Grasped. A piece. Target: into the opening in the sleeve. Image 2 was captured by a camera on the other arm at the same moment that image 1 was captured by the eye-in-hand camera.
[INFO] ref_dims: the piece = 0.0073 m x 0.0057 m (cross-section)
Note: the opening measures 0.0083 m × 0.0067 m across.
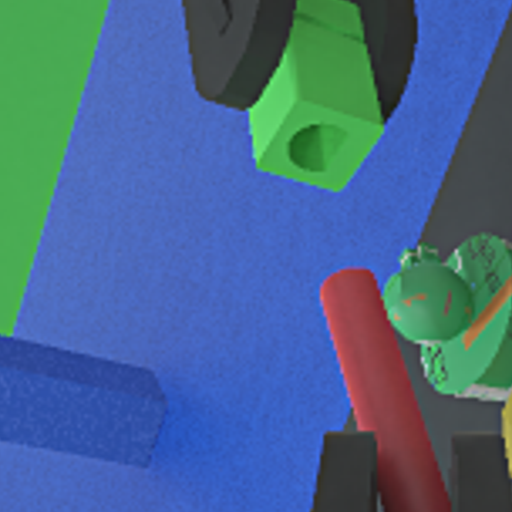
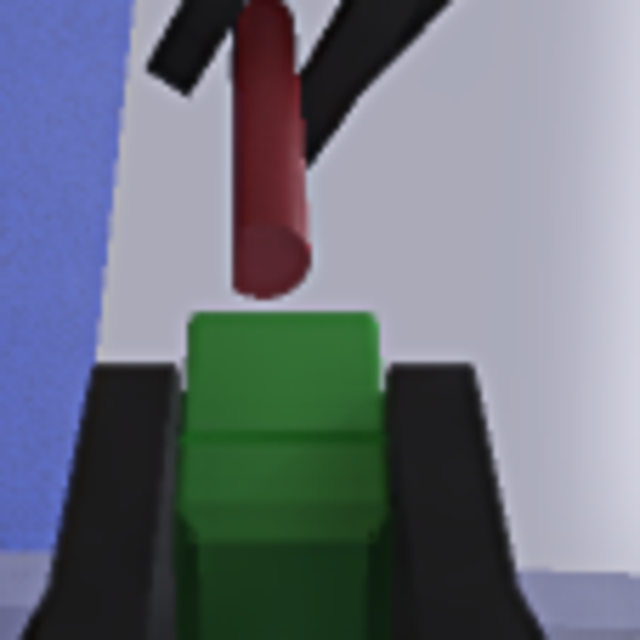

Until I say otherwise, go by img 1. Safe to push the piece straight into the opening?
No. Tilt the piece's tail end 5.4 degrees left and 5.2 degrees away from the camera, pivoting on its tip. Roll it 7.1 degrees clockwise, as seen from its tail end. Shift the piece 0.6 mm left and 1.8 mm toward the camera. Then push it straight in.
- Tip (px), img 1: (349, 289)
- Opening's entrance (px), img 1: (319, 148)
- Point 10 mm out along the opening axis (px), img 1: (330, 208)
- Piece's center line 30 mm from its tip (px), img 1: (413, 492)
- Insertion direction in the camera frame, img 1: [-0.18, -0.86, 0.47]
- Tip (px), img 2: (264, 261)
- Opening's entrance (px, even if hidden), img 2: (283, 392)
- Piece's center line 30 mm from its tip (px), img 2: (257, 70)
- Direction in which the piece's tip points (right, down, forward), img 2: [0.03, 0.62, -0.78]
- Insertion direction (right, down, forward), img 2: [0.00, 0.52, -0.85]
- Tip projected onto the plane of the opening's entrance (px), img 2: (261, 406)
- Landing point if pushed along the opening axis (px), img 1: (326, 157)
